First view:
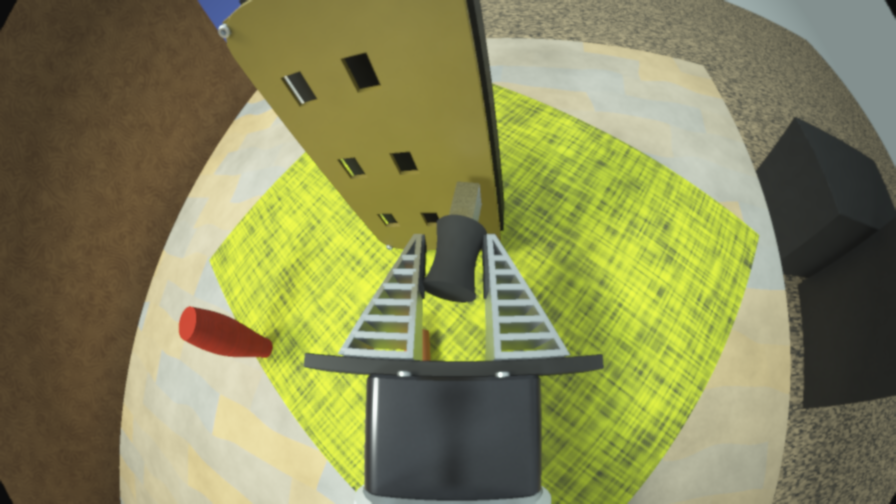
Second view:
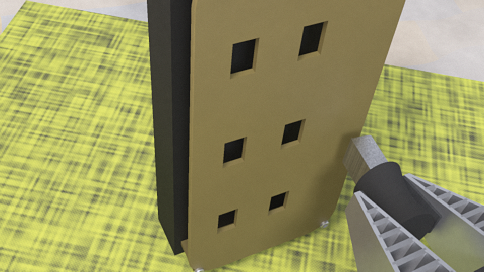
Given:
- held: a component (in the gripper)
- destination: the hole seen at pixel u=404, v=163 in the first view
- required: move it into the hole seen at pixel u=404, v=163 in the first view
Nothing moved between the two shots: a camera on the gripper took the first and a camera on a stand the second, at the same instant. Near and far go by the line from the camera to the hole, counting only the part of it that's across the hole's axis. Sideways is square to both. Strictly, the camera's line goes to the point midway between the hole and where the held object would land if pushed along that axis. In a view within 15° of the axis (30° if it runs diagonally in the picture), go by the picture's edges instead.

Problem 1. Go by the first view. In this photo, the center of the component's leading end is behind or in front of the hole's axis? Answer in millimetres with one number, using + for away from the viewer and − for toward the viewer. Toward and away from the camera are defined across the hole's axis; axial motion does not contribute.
1.5
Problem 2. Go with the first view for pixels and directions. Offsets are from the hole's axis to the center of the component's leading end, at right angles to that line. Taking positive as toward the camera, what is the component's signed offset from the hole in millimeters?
-1.5 mm
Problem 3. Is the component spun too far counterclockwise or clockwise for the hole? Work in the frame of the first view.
Clockwise
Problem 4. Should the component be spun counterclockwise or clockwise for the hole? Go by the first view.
Counterclockwise
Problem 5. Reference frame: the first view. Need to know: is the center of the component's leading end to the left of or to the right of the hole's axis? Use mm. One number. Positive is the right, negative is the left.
32.8
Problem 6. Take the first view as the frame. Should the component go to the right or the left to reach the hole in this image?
The left
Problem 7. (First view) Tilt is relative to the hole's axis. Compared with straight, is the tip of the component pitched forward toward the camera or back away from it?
The tip is pitched forward toward the camera.
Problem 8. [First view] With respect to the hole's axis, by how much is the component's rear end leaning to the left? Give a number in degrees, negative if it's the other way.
5
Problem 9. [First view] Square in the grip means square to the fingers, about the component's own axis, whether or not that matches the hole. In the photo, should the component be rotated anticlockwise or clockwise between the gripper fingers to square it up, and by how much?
It should be rotated 8° clockwise between the fingers.
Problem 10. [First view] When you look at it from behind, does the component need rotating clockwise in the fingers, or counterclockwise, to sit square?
clockwise
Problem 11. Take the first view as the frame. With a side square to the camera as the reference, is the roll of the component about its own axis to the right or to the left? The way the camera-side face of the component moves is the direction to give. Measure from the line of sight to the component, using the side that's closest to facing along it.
Left
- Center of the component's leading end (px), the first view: (469, 192)
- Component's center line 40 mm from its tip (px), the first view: (453, 271)
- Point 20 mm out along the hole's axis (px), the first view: (396, 197)
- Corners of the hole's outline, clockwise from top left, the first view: (388, 153), (410, 151), (419, 174), (400, 175)
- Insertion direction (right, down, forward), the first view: [0.10, -0.91, 0.39]
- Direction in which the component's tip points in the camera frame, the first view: [0.20, -0.91, 0.37]
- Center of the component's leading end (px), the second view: (355, 147)
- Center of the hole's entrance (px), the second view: (292, 134)
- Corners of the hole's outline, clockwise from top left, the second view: (285, 124), (306, 118), (300, 143), (280, 149)
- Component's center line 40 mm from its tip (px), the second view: (397, 215)
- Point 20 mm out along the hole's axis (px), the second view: (314, 166)
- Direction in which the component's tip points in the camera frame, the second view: [-0.33, -0.72, 0.61]
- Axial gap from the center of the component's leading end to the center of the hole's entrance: 9.8 mm
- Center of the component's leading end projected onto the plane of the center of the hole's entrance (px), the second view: (344, 133)
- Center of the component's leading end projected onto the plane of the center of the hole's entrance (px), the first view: (471, 176)
